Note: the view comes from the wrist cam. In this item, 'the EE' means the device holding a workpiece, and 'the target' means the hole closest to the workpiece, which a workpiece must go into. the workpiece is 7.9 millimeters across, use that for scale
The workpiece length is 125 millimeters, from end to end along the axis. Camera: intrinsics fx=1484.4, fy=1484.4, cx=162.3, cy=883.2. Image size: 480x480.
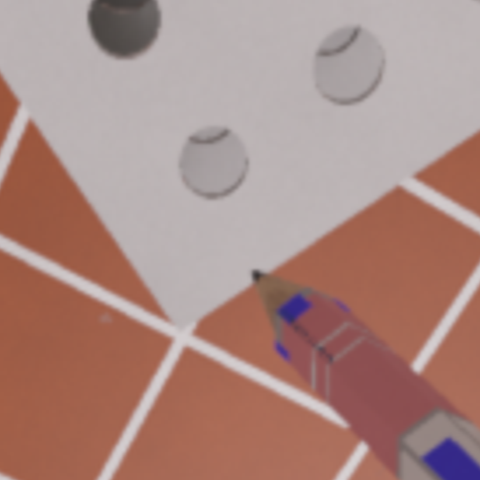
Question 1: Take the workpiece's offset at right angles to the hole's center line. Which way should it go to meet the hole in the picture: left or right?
Left
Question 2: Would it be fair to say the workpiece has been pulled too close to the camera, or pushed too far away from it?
pulled
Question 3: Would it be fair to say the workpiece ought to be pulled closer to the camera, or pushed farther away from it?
pushed
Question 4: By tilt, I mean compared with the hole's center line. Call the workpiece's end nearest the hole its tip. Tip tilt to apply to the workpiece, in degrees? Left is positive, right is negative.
-15°
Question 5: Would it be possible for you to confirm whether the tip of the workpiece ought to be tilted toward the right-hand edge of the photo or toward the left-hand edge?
It ought to be tilted toward the right-hand edge.
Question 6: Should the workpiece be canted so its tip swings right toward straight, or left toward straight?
Right
